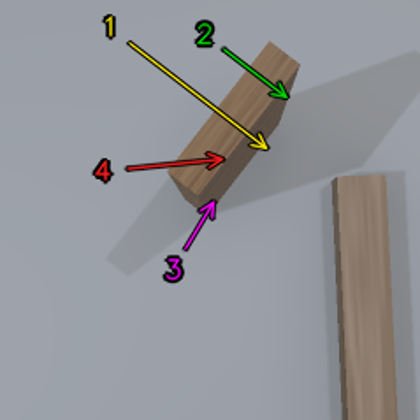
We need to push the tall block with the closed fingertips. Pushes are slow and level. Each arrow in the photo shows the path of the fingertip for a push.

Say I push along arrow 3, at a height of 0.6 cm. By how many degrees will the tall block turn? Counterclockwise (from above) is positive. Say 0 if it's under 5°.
0
